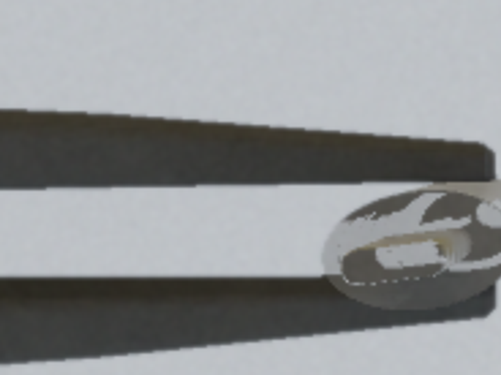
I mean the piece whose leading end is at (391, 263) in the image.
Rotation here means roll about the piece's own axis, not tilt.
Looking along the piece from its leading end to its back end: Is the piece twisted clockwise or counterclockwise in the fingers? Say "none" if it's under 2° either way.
counterclockwise
